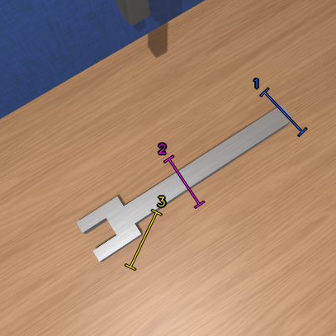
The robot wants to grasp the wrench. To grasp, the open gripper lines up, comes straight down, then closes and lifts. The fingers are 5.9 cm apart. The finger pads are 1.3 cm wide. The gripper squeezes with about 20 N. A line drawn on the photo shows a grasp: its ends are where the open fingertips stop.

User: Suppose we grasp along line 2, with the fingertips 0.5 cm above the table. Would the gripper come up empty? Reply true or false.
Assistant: false
